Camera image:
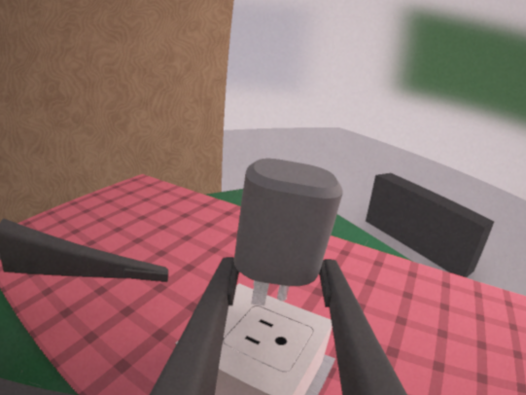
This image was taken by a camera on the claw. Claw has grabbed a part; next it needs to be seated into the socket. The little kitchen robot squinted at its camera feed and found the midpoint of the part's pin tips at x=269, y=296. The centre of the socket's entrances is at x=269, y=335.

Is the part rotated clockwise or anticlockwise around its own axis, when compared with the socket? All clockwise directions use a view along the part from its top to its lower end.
Anticlockwise

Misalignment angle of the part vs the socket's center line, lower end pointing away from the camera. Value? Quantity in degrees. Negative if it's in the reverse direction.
+1

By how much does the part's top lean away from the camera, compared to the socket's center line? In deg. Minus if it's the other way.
-1
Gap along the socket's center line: 9.0 mm
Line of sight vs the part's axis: 48 deg
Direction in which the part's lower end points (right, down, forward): [-0.19, 0.88, 0.44]
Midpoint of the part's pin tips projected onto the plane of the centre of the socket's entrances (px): x=268, y=310

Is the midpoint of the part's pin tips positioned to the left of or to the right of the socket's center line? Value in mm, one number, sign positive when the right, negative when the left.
-1.7
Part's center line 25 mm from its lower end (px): x=278, y=254

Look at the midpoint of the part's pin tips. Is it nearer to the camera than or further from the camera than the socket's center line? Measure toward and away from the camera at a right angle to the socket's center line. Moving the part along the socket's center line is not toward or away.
Further

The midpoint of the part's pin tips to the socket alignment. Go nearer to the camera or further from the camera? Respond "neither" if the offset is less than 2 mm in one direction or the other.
Nearer

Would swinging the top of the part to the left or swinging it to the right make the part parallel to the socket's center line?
Left

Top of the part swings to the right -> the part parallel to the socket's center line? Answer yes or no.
No
